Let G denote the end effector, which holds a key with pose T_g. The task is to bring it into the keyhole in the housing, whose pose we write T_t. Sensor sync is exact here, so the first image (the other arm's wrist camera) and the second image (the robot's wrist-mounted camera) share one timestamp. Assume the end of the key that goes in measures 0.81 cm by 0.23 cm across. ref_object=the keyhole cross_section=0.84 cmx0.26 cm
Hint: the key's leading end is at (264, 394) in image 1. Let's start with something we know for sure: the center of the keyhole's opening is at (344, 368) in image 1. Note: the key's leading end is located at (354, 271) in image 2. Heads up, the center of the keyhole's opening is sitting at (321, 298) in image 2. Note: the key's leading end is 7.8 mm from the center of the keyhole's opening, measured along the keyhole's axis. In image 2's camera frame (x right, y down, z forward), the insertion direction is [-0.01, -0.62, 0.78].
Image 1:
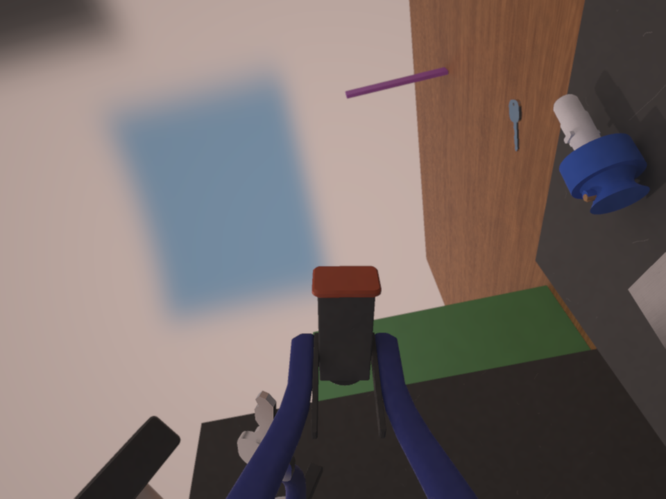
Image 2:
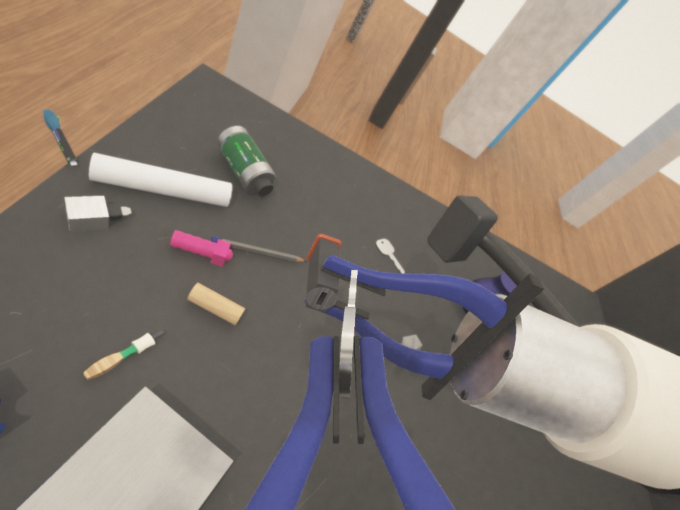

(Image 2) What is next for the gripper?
Swing the key's rear end 5° right and 8° farther from the camera, pivoting on its tip. Twist it 22° clockwise, as seen from its rear end. Shift the key 14.1 mm left and 22.7 mm farther from the camera. Then slide it straight in.
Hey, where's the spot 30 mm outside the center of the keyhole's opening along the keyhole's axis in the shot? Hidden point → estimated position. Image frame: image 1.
(342, 425)
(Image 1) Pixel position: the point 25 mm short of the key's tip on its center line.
(265, 431)
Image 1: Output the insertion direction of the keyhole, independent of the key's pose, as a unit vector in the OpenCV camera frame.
[0.00, -0.86, -0.51]
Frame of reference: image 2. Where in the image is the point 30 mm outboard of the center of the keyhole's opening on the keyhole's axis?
(319, 351)
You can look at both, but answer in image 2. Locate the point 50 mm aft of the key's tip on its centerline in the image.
(346, 363)
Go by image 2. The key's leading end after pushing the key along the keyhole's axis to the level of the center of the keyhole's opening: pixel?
(353, 259)
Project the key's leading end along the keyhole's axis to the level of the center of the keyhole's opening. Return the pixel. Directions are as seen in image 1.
(261, 378)
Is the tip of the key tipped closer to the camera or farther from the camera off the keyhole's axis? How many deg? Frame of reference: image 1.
closer, 8°
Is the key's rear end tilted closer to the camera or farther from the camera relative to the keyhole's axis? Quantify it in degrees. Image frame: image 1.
farther, 8°
